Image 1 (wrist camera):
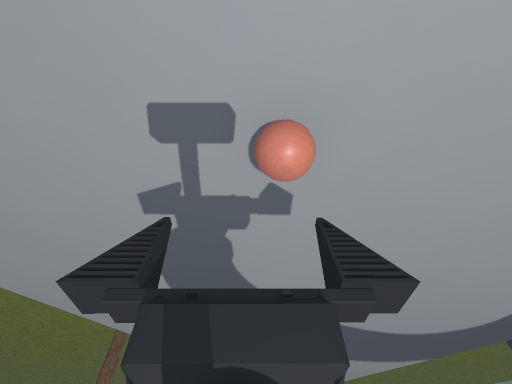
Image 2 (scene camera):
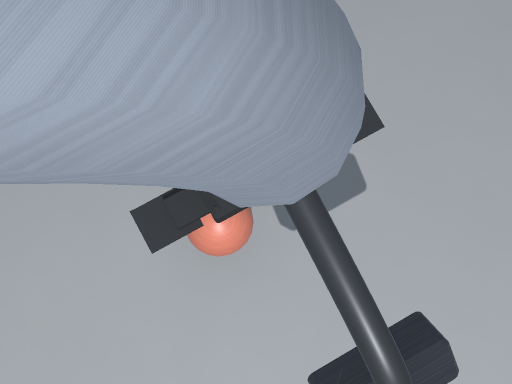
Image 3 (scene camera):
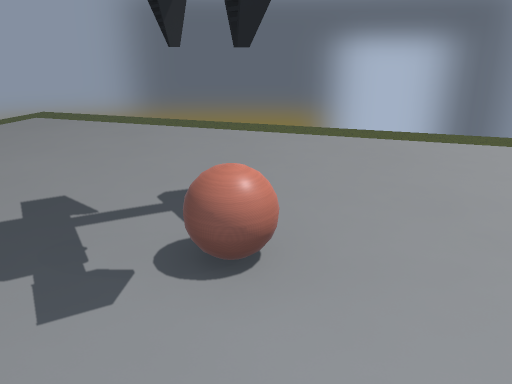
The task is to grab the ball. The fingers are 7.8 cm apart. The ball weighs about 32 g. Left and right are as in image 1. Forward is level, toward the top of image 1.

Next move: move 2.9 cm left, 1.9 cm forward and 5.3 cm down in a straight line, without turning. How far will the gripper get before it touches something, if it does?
All the way
